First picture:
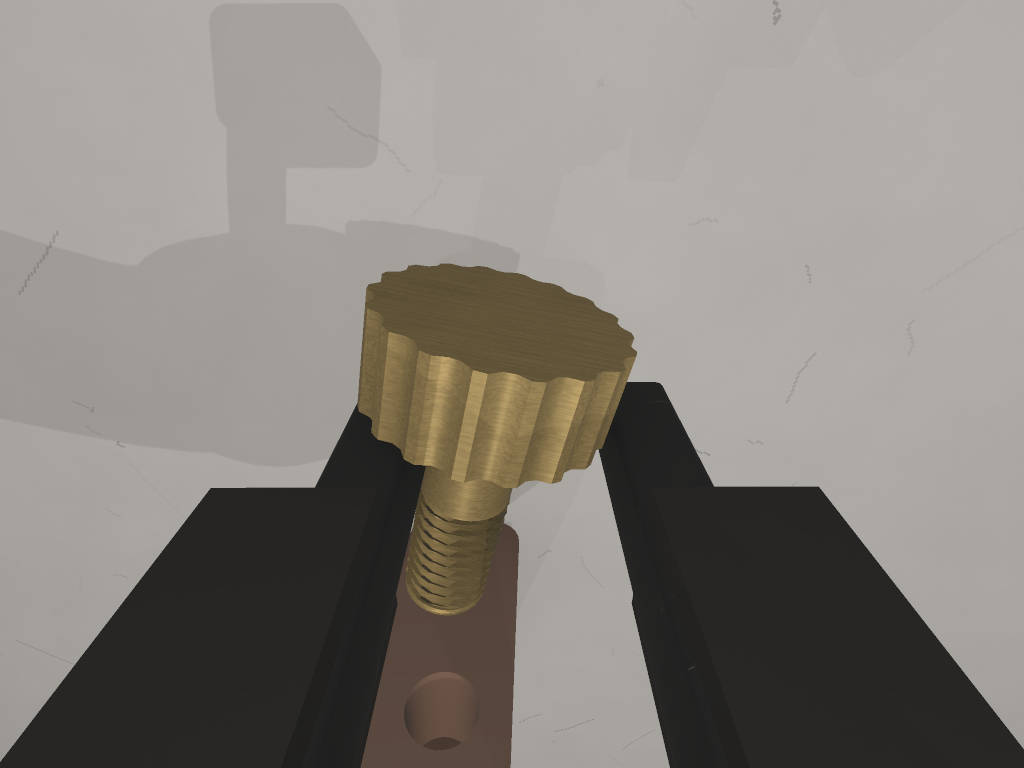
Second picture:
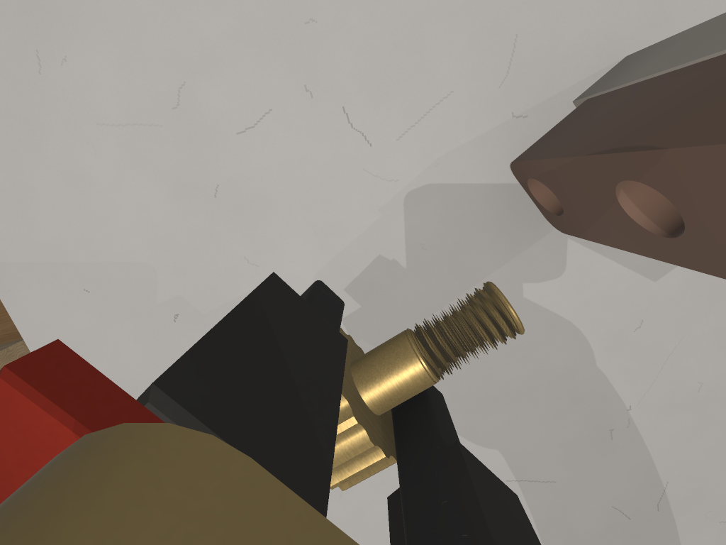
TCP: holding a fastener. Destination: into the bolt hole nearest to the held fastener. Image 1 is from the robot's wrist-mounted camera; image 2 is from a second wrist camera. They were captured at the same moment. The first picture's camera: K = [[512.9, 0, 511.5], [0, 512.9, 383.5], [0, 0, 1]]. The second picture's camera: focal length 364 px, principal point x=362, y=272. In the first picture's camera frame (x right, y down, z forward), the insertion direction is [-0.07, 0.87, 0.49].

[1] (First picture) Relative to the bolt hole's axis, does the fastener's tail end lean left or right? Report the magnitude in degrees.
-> Right, 8 degrees
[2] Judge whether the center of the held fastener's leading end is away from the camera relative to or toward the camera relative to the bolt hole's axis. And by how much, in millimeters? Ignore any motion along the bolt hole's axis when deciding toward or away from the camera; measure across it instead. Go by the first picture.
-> Away, 5 mm
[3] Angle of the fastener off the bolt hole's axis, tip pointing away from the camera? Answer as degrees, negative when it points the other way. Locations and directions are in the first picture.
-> +1
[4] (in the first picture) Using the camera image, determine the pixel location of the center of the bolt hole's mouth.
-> x=442, y=708
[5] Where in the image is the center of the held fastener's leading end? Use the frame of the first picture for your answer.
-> x=445, y=581
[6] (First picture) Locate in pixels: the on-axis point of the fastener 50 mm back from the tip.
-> x=482, y=414
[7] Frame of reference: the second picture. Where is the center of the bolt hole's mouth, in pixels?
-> x=647, y=209
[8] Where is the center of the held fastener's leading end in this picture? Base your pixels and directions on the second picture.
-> x=506, y=306
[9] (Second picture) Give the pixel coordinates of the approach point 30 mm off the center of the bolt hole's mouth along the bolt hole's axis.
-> x=558, y=277
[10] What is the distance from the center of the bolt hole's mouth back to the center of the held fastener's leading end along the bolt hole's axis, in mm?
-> 46 mm
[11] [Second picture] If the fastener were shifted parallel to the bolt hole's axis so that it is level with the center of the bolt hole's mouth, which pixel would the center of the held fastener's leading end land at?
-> x=634, y=208
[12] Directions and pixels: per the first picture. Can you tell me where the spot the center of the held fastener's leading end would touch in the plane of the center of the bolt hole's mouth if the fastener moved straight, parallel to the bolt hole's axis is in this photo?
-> x=444, y=690
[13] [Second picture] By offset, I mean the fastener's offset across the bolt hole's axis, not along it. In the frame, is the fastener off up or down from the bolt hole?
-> up
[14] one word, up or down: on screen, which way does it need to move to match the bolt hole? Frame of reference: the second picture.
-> down
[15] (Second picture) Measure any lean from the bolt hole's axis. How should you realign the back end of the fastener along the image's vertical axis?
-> Tilt it down
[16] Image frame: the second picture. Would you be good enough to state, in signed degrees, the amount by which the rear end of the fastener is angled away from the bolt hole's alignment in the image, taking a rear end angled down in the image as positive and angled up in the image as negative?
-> -7°
